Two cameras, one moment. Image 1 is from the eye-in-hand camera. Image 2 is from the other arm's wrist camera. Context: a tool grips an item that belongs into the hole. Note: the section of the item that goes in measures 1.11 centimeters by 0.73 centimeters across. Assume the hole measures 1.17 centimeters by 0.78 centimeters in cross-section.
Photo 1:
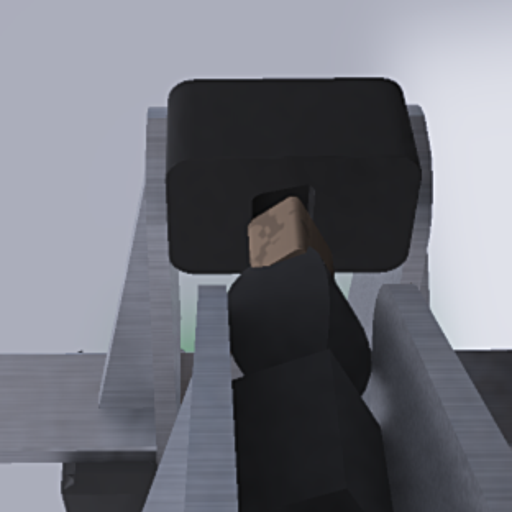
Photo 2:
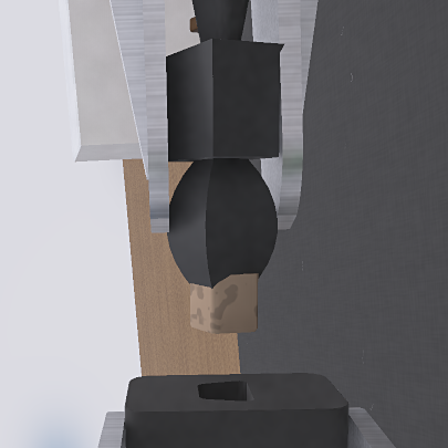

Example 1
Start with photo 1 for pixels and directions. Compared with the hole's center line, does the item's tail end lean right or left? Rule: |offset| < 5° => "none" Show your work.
Tip at (287, 233)
30 mm back along its center line: (308, 446)
If it were straight, that would be at (306, 447)
The difference has a component of 1.7 px right
At about 10.17 px/mm, that's 1.7 / 10.17 = 0.2 mm
Its tail end leans asin(0.2 / 30) = 0° that way
=> none
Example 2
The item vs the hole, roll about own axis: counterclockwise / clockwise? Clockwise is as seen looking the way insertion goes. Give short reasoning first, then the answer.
Across its tip, its midline runs from (261, 243) to (314, 224)
Matched to the hole, that would run from (258, 234) to (316, 233)
So it's rolled about 26° counterclockwise
=> Counterclockwise
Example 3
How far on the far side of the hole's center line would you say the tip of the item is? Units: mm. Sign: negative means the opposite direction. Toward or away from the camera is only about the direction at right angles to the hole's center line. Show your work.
Photo 1: tip at (287, 233), hole at (282, 219)
Photo 2: tip at (220, 328), hole at (224, 390)
Let g be the gap along the axis, d the offset away from photo 1's camera, and s the offset to the right in photo 1
s ≈ 0.5 mm
In photo 1 it looks 1.8 mm out along the axis: 0.7 g + 0.72 d = 1.8
In photo 2 it looks 9.8 mm out along the axis: 0.96 g - 0.26 d + 0.05 s = 9.8
Solving: g = 8.6 mm, d = -5.9 mm
=> -5.9
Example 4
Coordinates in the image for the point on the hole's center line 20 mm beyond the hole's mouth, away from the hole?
(292, 340)
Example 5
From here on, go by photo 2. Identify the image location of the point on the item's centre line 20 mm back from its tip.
(220, 198)
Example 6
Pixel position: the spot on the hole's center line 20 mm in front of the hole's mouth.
(223, 258)
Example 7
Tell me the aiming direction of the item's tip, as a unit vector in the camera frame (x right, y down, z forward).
[0.02, 0.98, 0.19]
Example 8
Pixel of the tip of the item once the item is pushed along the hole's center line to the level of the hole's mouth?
(220, 381)
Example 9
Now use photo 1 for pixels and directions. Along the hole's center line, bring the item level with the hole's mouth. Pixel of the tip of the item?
(283, 185)
